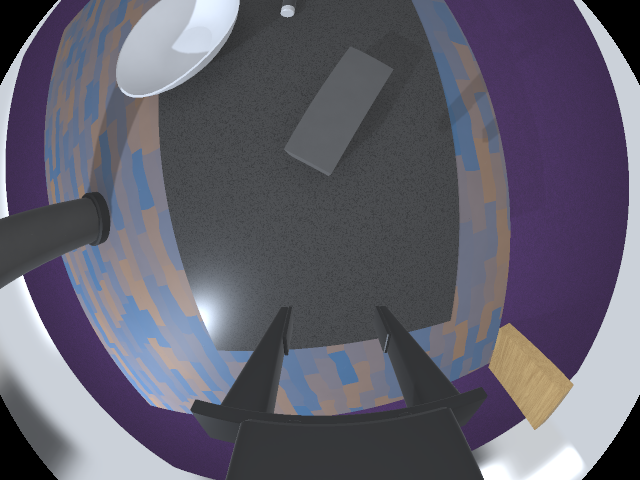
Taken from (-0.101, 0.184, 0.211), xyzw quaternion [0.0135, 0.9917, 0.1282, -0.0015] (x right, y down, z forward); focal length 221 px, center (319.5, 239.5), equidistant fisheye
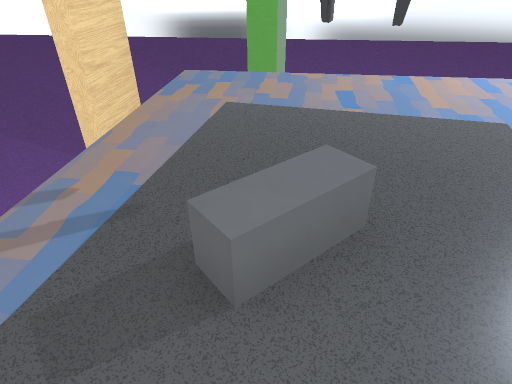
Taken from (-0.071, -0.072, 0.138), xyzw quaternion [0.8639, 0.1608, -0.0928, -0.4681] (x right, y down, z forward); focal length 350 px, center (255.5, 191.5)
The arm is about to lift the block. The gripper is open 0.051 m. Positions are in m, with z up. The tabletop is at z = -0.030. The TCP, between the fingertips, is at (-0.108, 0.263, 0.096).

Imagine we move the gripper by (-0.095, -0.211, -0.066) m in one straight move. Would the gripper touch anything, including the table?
No.

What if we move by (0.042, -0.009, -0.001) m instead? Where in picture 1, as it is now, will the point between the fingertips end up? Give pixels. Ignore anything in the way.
(266, 303)

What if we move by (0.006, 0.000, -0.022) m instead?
(322, 299)

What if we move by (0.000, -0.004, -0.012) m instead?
(332, 301)

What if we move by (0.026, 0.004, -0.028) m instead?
(295, 299)
